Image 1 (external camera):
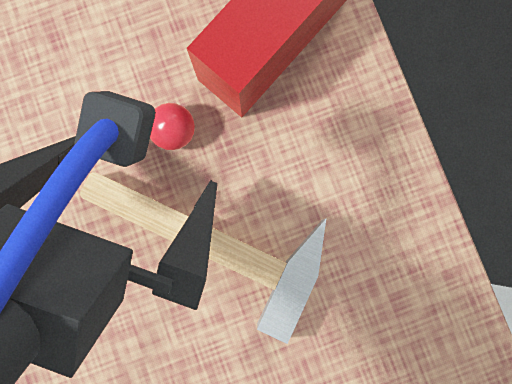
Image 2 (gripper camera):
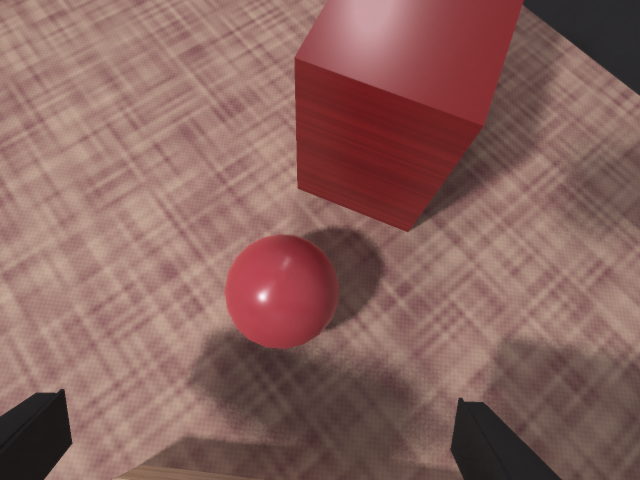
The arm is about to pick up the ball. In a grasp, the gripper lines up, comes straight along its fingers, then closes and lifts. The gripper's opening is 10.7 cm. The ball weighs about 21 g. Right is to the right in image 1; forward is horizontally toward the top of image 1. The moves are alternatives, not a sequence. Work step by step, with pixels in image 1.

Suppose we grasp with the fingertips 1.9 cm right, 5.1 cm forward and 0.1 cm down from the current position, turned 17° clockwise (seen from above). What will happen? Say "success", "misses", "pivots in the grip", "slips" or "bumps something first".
Open fingertips: [122, 69] and [222, 144]
Their height above the table: 3.8 cm
Way in: clear.
The fingers overlap it by 0.9 cm from their tips.
They meet a corner or a slope.
That's too steep for friction to hold.
Answer: slips

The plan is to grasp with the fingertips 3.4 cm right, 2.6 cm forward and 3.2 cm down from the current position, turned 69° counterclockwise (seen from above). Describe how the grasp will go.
Open fingertips: [154, 188] and [233, 99]
Their height above the table: 0.7 cm
Way in: a finger hits the plastic block at [245, 98].
Answer: A finger hits the plastic block on the way in.
